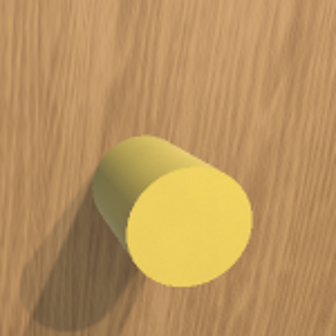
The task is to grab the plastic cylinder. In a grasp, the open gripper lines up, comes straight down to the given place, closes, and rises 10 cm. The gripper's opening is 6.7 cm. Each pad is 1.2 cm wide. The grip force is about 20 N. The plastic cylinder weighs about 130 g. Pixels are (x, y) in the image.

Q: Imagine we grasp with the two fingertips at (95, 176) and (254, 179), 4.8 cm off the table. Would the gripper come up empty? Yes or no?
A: No
